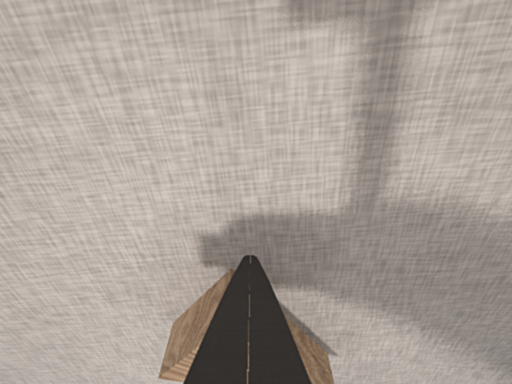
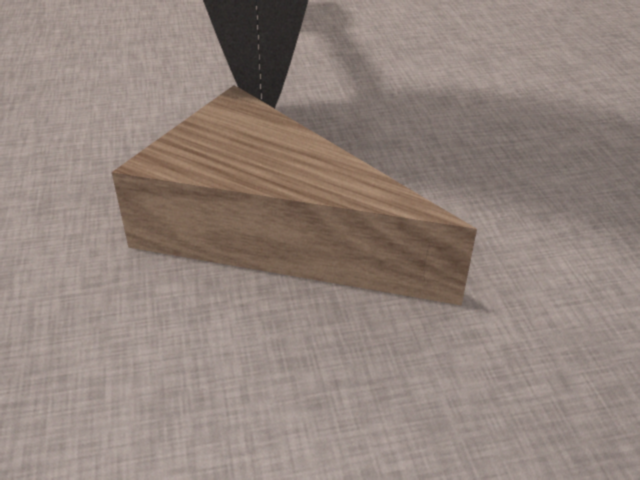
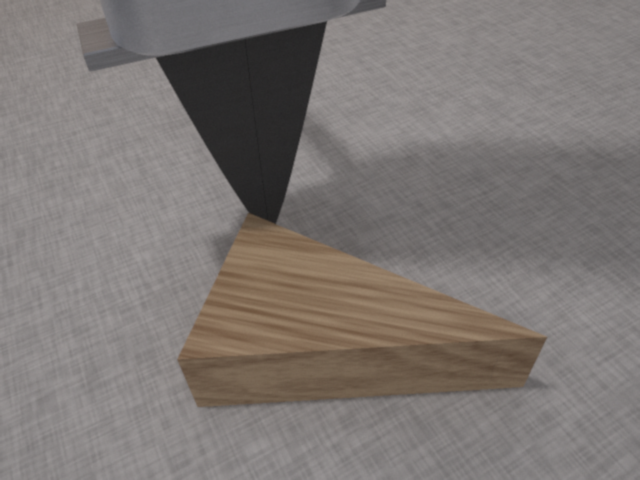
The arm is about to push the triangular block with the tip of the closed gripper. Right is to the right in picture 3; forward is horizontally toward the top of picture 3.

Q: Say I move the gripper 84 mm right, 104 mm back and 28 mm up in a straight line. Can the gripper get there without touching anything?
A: No.
